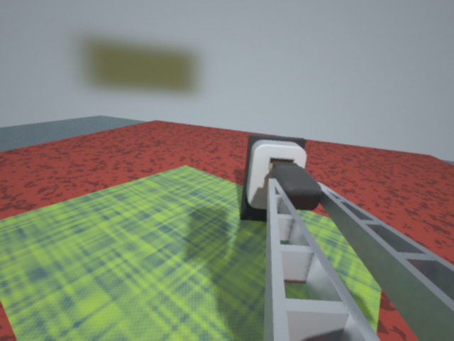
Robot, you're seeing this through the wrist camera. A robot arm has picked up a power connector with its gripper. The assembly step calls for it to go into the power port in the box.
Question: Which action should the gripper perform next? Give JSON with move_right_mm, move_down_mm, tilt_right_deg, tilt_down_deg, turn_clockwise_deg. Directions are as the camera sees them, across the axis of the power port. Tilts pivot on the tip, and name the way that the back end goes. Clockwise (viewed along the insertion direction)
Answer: {"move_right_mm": -0.3, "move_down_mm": 0.0, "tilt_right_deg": 0, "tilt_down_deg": 0, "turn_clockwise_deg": 0}
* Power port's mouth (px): (280, 166)
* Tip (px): (283, 169)
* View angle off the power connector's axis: 25°
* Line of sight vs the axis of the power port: 24°
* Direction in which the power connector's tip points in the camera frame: [0.00, -0.35, 0.94]
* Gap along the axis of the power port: 7.3 mm
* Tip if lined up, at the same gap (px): (282, 169)
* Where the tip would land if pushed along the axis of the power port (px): (281, 166)
